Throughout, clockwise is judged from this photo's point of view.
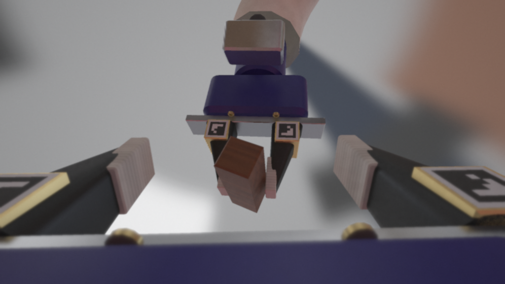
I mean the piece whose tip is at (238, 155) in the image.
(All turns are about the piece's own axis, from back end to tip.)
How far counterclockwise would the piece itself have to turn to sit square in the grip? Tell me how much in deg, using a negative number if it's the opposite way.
18.6
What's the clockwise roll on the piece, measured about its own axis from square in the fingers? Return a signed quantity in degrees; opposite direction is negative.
18.6
